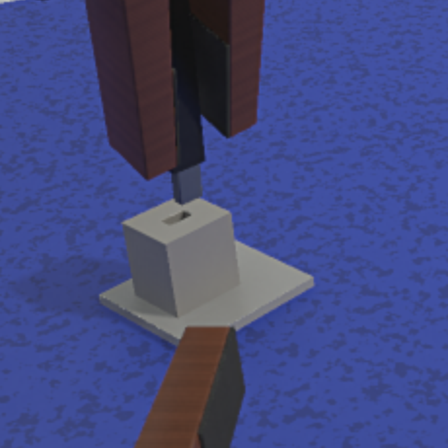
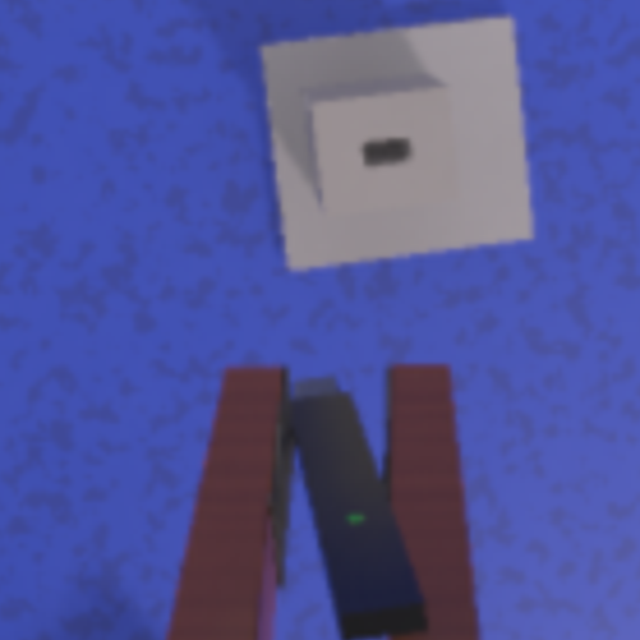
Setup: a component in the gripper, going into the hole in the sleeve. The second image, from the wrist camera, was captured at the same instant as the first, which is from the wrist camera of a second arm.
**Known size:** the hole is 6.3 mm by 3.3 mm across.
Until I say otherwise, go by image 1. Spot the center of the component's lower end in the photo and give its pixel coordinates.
[188, 198]

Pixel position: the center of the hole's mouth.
[176, 217]

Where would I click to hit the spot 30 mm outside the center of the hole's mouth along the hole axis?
[157, 94]

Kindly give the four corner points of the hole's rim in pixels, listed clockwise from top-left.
[160, 220], [183, 209], [192, 214], [170, 225]

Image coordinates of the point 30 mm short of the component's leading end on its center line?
[173, 58]

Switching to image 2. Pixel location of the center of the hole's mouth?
[386, 151]

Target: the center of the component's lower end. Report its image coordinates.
[314, 386]

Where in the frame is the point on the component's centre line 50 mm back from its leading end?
[362, 551]

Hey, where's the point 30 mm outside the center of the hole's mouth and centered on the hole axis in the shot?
[415, 188]

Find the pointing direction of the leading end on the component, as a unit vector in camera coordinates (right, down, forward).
[-0.16, -0.26, 0.95]

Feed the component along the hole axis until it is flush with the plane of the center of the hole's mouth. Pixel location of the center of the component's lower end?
[304, 346]

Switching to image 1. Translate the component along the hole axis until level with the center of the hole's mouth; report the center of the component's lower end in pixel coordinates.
[200, 280]

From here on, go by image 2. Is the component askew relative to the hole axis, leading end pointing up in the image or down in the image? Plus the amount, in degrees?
Up, 2.0°

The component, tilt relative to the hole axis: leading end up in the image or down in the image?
Up

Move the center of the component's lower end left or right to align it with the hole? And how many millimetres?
Right, 11 mm

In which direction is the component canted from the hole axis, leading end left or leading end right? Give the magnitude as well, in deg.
Left, 1.0°

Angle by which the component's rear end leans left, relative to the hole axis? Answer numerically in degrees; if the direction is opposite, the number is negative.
-1.0

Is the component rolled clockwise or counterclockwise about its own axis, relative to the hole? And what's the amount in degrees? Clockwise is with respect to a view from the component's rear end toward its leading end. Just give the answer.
Clockwise, 0.4°

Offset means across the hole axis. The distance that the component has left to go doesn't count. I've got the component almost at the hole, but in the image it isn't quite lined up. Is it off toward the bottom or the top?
bottom

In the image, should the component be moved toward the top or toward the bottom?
Top
